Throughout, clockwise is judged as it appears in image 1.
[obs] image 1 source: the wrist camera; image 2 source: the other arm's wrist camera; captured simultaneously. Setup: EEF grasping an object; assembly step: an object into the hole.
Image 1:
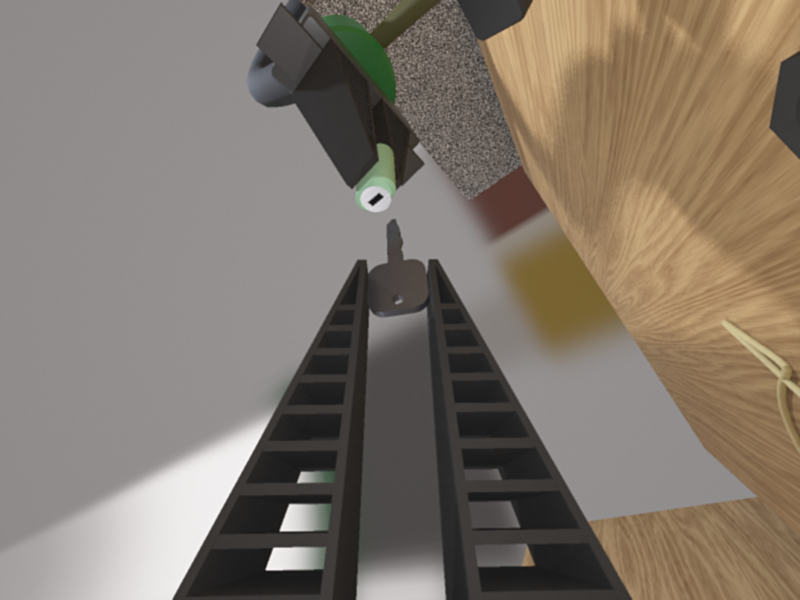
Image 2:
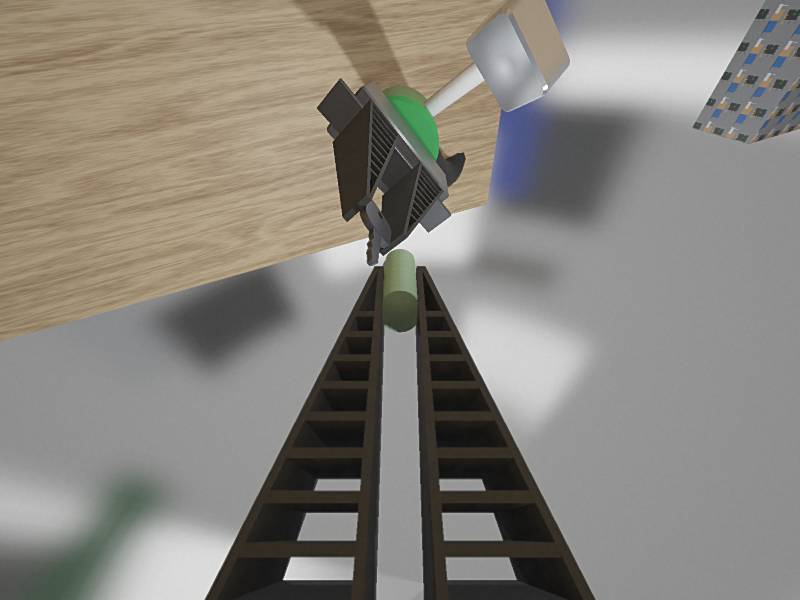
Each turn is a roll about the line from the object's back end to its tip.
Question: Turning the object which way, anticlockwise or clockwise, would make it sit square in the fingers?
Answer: Clockwise
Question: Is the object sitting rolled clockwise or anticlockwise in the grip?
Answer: Anticlockwise
